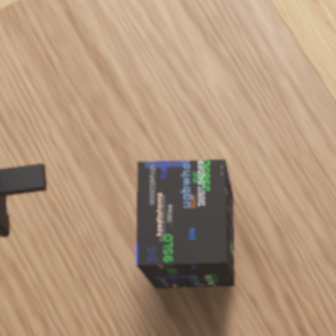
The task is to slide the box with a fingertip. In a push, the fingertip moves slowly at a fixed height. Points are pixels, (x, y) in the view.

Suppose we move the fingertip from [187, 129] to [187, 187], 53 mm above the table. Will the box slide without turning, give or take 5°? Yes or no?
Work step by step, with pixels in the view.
In the view, it goes mostly down.
The center of mass is at [188, 226]. Projected to the push's height, it's at [186, 222].
The push's line passes through the center of mass.
Pushing down, through the center of mass, slides it with almost no turn.
Answer: Yes
